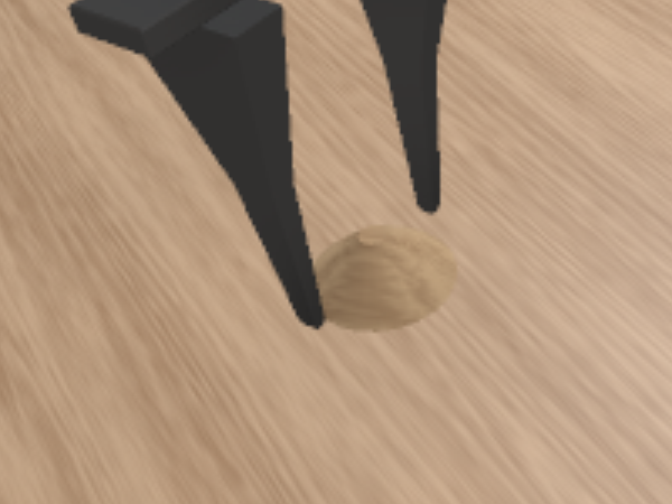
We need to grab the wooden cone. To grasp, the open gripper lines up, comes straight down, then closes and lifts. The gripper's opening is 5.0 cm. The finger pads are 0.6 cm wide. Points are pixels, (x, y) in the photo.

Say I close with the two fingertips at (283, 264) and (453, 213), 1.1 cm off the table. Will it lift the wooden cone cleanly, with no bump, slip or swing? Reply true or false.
false
